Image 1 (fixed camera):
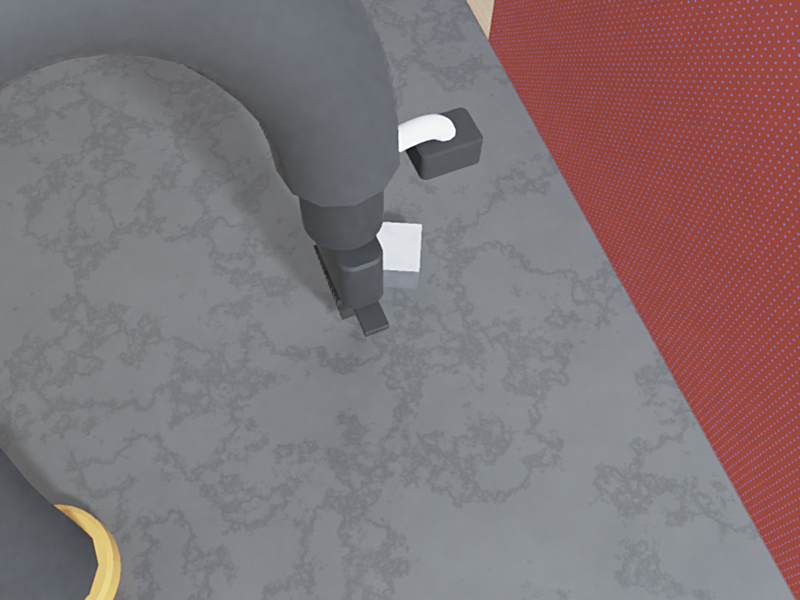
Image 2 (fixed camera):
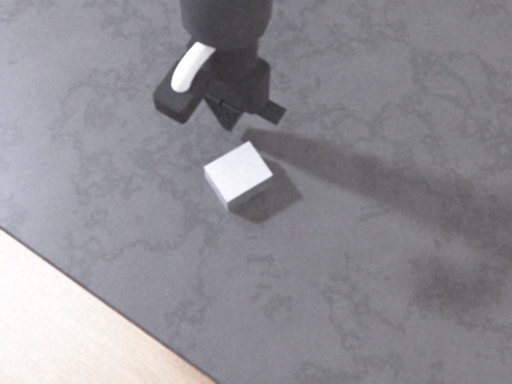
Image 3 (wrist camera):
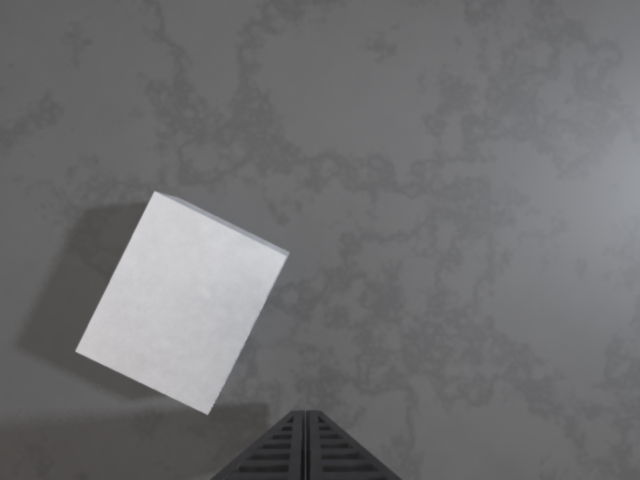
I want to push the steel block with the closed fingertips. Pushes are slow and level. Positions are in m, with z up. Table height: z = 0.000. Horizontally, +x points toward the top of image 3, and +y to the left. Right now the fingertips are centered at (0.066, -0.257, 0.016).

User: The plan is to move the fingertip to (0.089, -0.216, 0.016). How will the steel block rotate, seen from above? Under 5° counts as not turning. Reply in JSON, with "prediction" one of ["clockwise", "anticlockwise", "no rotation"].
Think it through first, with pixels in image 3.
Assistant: The push goes from (305, 437) to (181, 367).
In image 3, it goes mostly left.
The center of mass is at (192, 297).
The push's line passes below the center of mass.
Pushing left, below the center of mass, turns it clockwise.
Answer: {"prediction": "clockwise"}
